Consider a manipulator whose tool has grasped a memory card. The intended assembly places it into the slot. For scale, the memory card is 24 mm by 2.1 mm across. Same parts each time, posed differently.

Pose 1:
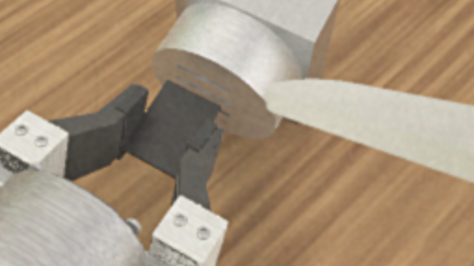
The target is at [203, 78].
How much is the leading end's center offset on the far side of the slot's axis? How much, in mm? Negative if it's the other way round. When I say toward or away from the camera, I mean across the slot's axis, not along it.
0
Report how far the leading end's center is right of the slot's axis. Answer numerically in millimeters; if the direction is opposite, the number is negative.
0
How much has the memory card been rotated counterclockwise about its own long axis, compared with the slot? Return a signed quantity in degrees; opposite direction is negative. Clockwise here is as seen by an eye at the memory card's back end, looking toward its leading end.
0

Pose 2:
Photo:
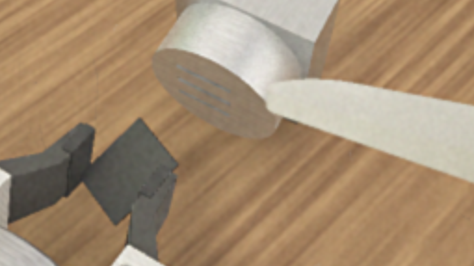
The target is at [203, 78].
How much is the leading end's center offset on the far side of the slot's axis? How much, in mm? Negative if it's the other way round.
8
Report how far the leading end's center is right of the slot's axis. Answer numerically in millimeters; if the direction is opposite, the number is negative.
-2
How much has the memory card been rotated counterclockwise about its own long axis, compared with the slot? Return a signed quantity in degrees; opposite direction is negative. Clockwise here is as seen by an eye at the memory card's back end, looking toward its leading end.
0

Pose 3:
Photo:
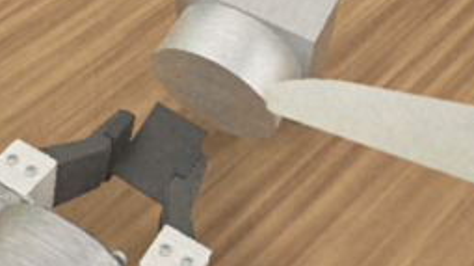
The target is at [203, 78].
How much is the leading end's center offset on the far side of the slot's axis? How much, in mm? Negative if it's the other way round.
13
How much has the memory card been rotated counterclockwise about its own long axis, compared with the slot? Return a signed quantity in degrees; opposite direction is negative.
-1

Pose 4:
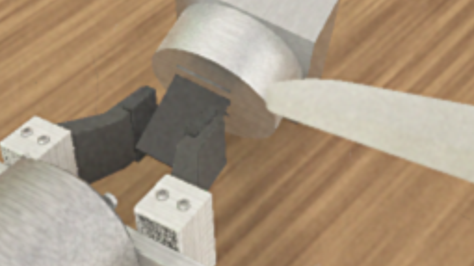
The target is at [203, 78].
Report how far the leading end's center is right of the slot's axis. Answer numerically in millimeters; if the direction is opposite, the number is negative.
2
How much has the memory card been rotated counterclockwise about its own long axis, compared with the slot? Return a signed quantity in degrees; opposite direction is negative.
-4

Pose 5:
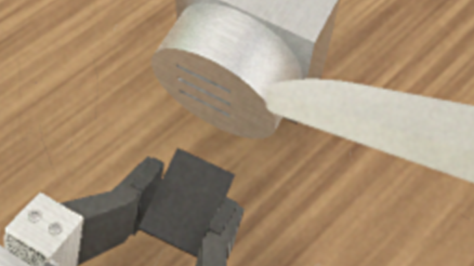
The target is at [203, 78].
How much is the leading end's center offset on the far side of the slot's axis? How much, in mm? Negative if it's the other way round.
5
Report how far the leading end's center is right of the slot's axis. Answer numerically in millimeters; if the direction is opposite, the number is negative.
17
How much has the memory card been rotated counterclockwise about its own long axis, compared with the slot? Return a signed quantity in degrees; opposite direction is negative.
-8

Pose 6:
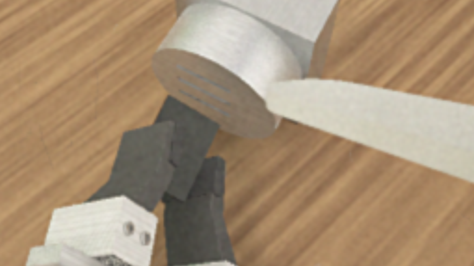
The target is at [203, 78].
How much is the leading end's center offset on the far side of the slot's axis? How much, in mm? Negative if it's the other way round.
6
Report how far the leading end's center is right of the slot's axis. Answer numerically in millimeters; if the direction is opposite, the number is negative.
3
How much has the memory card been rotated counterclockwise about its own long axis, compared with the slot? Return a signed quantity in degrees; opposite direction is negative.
-29

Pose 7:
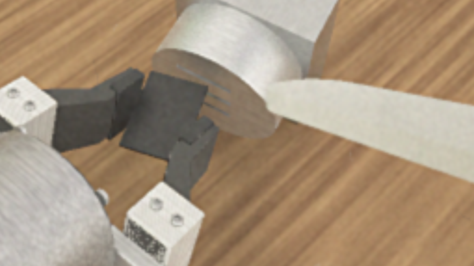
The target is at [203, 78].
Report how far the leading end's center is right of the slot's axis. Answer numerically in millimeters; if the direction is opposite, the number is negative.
-8
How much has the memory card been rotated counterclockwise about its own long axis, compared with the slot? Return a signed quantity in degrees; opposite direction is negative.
2
